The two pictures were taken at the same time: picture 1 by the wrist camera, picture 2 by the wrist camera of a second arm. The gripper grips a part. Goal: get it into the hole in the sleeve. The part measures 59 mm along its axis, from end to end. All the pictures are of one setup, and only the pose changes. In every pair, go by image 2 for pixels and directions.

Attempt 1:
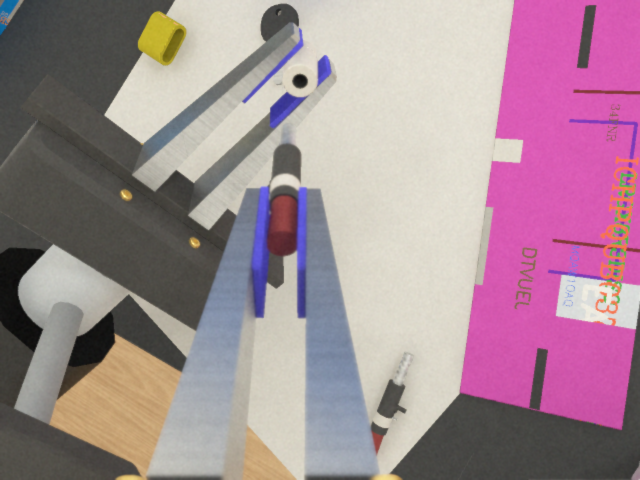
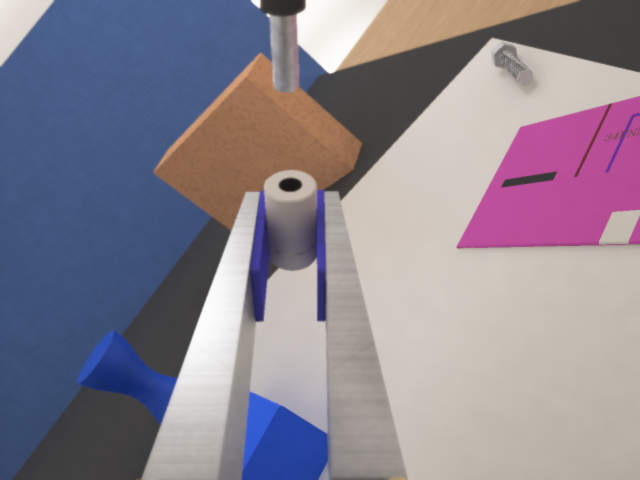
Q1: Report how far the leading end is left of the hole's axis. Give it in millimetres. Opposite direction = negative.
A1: 0.0
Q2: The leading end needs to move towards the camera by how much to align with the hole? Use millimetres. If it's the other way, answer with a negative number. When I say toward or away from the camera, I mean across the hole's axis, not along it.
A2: -5.0
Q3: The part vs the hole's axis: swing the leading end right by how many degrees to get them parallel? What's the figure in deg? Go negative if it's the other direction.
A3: 0
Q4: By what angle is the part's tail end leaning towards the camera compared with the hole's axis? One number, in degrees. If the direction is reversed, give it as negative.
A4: 0
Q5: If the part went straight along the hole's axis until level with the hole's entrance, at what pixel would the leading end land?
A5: (291, 197)
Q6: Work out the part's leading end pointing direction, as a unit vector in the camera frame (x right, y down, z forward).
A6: [0.00, 0.73, 0.68]

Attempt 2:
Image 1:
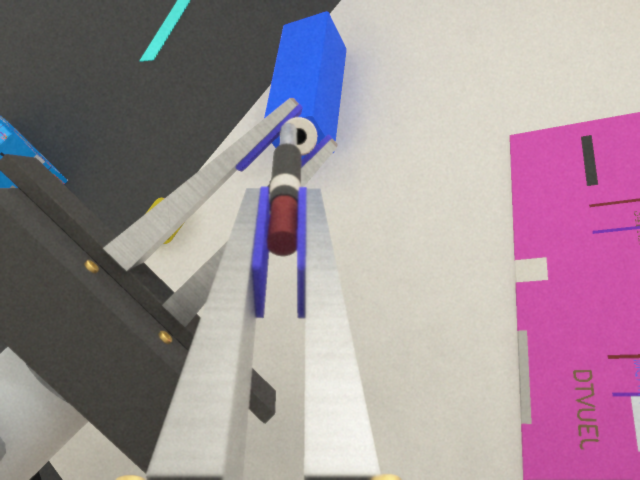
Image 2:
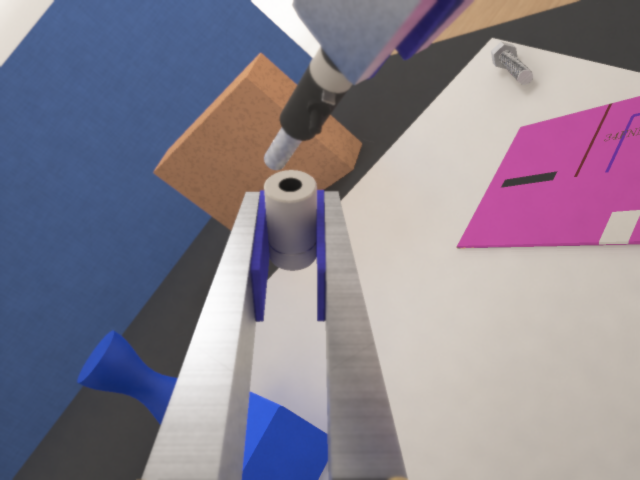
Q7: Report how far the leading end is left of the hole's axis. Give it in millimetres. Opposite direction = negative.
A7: 3.5
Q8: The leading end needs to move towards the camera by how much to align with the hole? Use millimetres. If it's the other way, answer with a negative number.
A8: -0.6
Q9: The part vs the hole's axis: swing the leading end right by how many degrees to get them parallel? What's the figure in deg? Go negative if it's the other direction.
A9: 21
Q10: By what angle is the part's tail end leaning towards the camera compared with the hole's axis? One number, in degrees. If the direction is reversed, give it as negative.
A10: 25
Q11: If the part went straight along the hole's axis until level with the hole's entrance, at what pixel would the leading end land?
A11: (276, 187)
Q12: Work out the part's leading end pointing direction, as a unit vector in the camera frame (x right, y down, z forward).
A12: [-0.38, 0.38, 0.84]

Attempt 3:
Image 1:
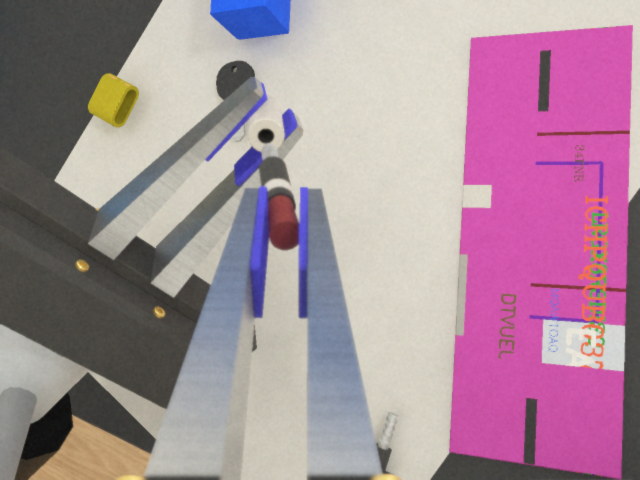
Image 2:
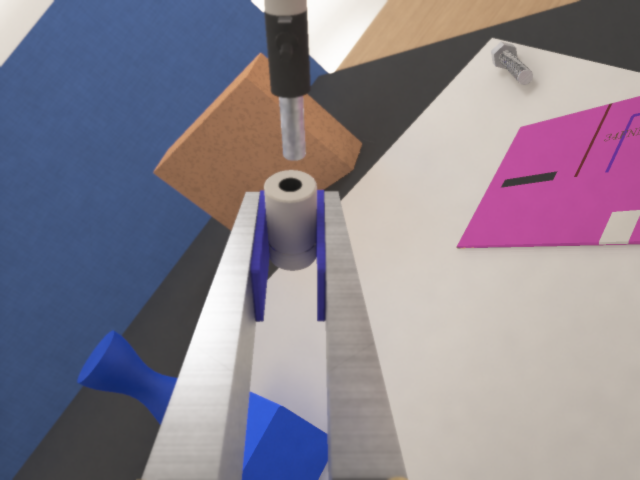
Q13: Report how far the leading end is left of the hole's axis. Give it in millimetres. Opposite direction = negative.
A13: -1.3
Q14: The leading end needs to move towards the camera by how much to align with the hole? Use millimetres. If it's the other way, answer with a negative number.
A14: -0.4
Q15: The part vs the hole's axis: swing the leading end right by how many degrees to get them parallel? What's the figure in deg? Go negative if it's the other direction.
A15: -1
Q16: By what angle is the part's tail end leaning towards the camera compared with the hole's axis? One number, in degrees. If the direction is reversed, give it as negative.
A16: -5
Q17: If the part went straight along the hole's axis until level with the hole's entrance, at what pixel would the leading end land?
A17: (295, 185)
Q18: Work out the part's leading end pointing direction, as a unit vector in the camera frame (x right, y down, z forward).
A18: [0.03, 0.78, 0.62]

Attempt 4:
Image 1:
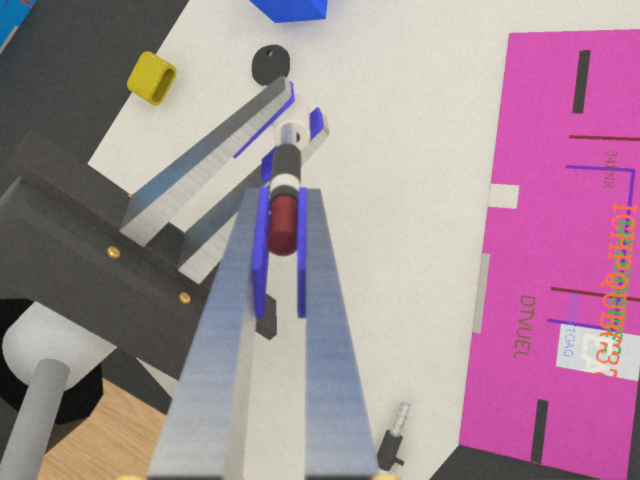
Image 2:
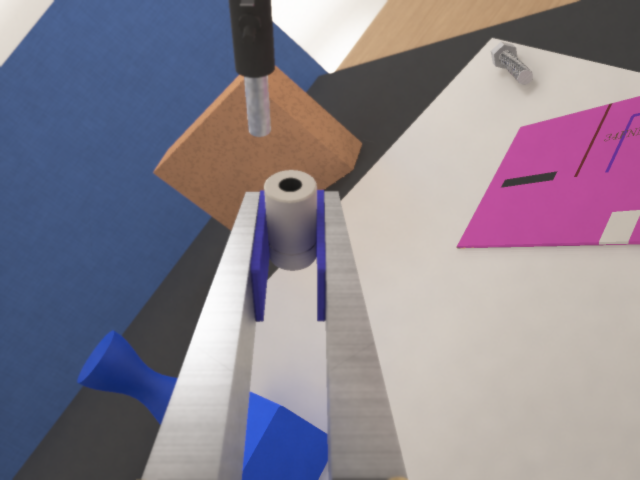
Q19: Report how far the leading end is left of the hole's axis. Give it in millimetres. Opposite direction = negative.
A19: 6.5
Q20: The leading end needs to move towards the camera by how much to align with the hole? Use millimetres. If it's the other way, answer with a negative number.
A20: 6.4
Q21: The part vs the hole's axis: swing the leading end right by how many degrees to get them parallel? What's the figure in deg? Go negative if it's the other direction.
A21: 0
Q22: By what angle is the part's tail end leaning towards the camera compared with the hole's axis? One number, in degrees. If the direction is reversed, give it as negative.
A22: 2
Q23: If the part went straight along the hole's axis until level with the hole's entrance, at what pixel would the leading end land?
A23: (263, 170)
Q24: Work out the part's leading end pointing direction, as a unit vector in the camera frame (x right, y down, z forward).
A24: [-0.01, 0.71, 0.70]

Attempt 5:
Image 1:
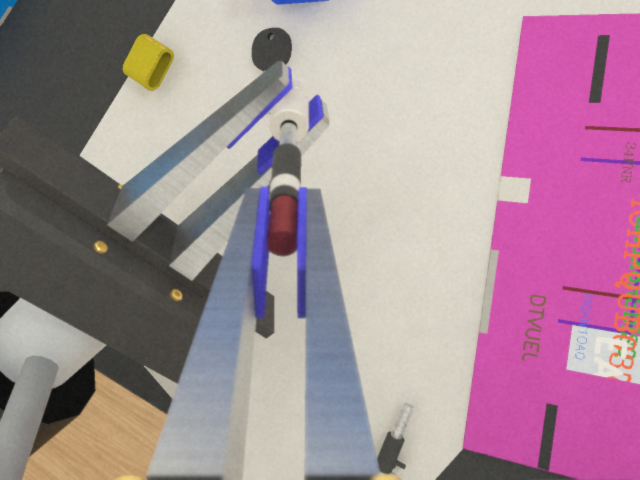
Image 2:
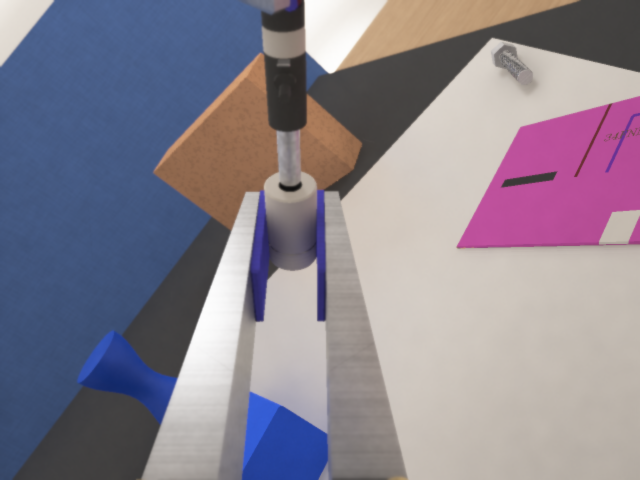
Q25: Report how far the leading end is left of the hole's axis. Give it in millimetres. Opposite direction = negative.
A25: 0.0
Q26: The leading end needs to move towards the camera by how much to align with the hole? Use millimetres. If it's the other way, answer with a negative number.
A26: 0.0
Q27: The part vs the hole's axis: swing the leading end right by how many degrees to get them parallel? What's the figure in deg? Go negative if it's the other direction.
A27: 0
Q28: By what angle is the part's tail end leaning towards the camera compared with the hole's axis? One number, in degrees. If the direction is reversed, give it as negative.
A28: 0
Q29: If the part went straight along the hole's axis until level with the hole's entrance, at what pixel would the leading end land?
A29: (290, 184)
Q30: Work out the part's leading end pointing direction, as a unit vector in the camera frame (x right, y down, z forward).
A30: [0.00, 0.73, 0.68]
